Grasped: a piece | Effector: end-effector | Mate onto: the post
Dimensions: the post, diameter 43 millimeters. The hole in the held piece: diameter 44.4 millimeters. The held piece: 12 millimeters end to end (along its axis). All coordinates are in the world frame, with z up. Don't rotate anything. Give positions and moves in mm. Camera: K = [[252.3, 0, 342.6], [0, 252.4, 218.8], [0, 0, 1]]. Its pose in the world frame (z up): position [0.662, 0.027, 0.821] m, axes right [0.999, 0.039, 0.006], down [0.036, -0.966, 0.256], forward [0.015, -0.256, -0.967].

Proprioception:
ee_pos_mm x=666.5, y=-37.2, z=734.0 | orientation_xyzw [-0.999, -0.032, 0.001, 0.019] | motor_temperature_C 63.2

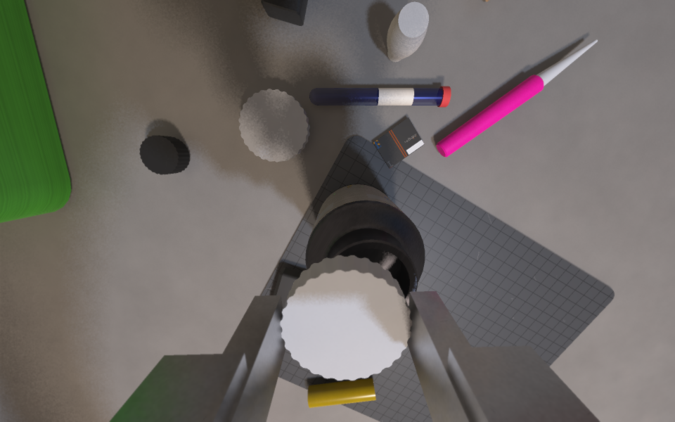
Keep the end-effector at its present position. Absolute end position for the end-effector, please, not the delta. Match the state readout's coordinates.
x=666.5, y=-37.2, z=734.0
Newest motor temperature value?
63.2 C
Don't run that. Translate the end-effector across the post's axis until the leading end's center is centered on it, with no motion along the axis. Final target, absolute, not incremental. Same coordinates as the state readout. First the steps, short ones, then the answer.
Now at x=666.5, y=-37.2, z=734.0
Move by x=11.1, y=6.7, z=0.0
x: 666.5 + 11.1 = 677.6
y: -37.2 + 6.7 = -30.5
z: 734.0 + 0.0 = 734.0
Final answer: x=677.6, y=-30.5, z=734.0
